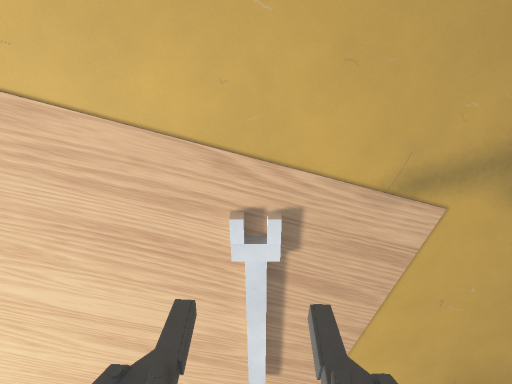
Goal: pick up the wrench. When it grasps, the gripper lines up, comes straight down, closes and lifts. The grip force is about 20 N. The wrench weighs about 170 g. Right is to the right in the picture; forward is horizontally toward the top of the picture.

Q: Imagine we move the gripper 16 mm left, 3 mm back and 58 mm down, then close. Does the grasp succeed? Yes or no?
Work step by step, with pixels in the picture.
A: Open fingertips: (187, 235) and (270, 238)
Their height above the table: 3 mm
Way in: a finger hits the wrench at (271, 243).
Answer: No

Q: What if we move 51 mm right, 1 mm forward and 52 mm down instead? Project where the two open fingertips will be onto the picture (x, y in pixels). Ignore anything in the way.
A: (296, 236) and (382, 239)

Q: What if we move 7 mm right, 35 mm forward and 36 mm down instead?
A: (216, 202) and (318, 206)

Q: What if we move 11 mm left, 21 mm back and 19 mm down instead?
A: (185, 306) and (280, 309)

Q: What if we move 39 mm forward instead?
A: (187, 240) and (316, 244)
